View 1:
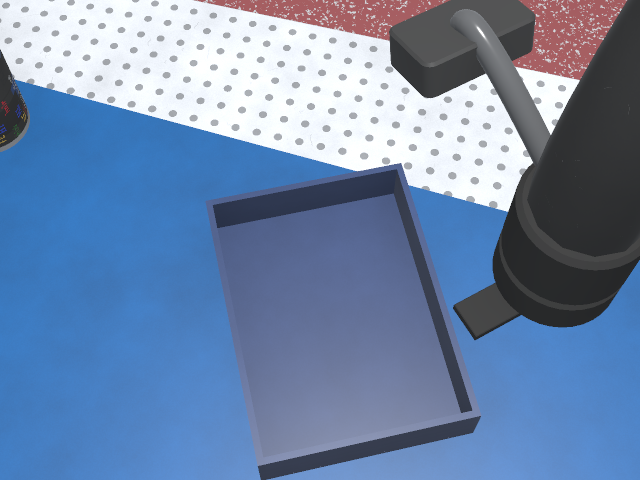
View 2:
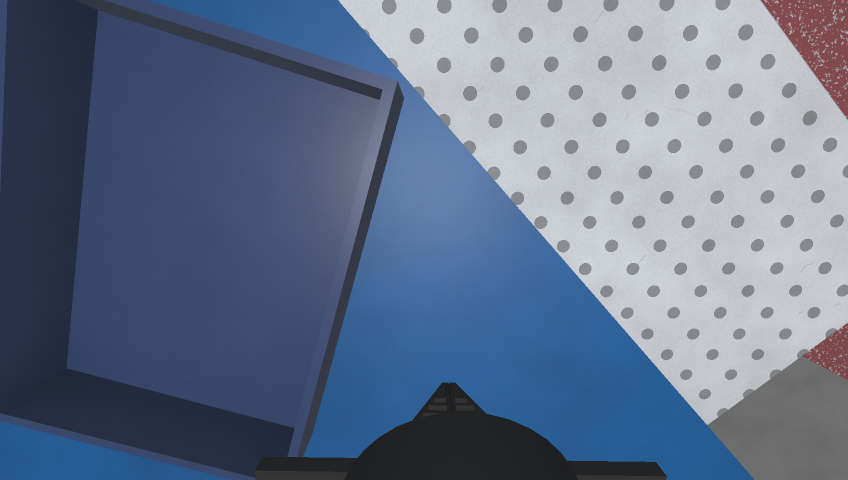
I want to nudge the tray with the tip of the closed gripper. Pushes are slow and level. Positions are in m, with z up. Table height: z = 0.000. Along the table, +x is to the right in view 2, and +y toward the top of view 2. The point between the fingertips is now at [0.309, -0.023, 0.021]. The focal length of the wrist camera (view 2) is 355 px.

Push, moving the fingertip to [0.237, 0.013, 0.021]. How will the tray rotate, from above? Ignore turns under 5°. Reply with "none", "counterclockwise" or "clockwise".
none
